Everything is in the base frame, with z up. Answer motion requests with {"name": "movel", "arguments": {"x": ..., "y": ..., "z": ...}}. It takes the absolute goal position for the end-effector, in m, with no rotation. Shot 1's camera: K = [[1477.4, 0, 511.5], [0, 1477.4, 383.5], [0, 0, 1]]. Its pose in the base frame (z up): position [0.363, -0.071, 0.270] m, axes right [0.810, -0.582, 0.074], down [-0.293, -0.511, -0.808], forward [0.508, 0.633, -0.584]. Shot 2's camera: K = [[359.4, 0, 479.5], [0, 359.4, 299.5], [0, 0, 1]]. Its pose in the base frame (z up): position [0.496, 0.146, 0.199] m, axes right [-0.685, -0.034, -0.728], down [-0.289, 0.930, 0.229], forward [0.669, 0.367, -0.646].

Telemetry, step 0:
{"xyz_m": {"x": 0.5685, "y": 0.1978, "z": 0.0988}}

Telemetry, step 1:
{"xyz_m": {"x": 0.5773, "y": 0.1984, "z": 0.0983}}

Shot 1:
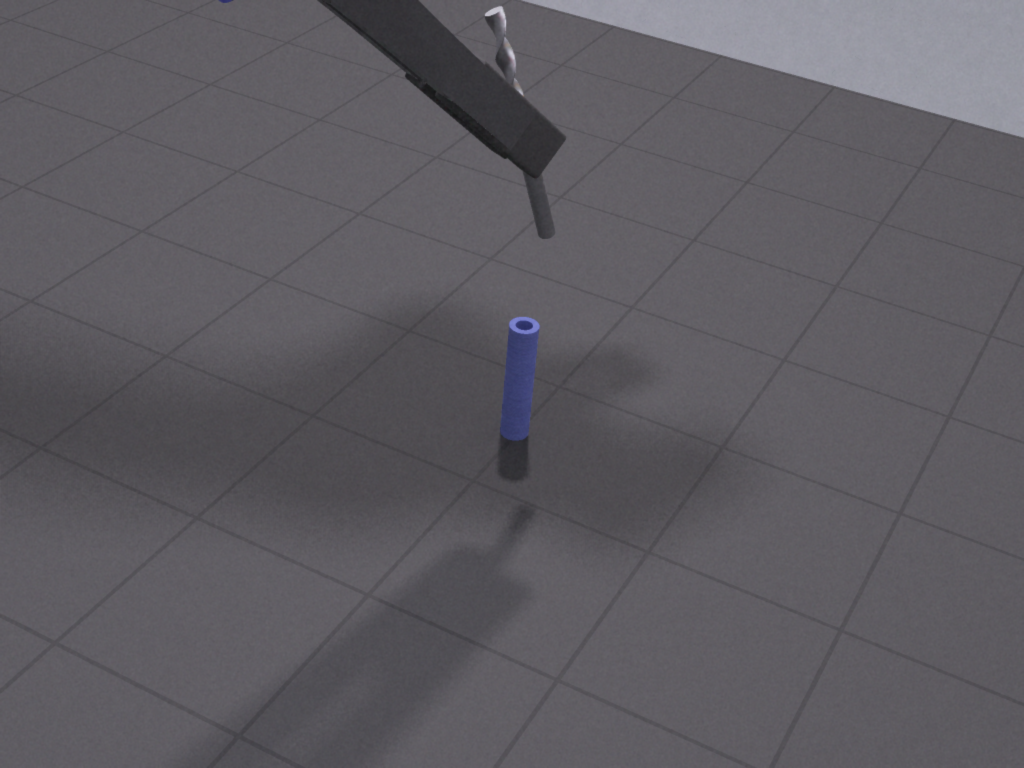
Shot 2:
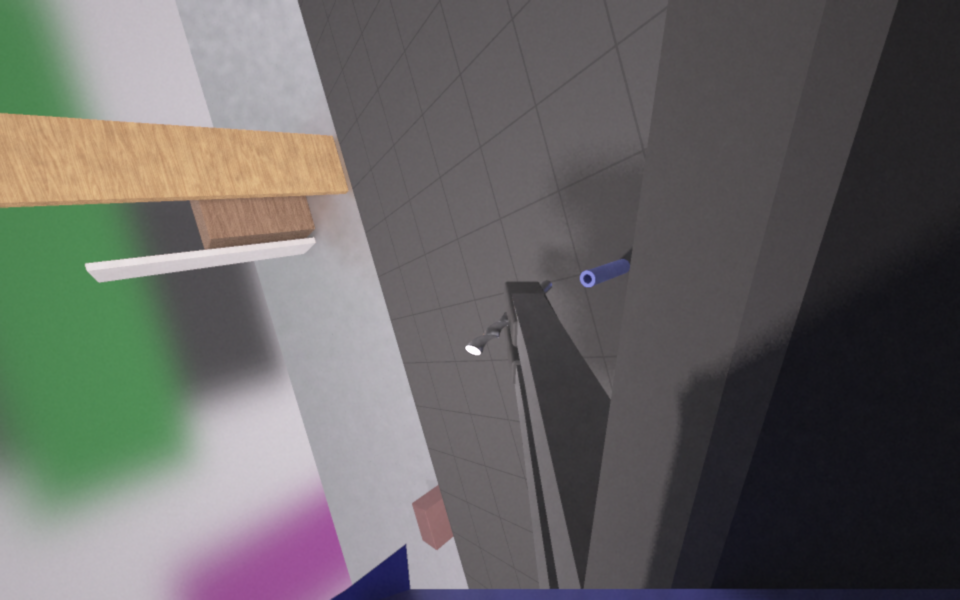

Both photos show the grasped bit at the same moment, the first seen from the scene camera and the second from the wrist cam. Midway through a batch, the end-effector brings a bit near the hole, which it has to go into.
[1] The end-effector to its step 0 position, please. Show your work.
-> Now at {"x": 0.5773, "y": 0.1984, "z": 0.0983}
Move by {"x": -0.0088, "y": -0.0006, "z": 0.0005}
x: 0.5773 - 0.0088 = 0.5685
y: 0.1984 - 0.0006 = 0.1978
z: 0.0983 + 0.0005 = 0.0988
Answer: {"name": "movel", "arguments": {"x": 0.5685, "y": 0.1978, "z": 0.0988}}
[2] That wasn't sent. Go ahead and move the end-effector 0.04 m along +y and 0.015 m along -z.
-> {"name": "movel", "arguments": {"x": 0.5773, "y": 0.2384, "z": 0.0833}}
